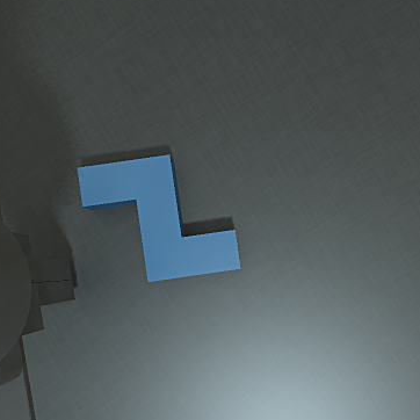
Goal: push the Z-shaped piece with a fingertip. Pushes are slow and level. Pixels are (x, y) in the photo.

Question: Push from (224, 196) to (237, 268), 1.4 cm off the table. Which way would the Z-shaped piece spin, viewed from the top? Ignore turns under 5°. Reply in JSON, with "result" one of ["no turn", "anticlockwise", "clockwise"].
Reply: {"result": "clockwise"}
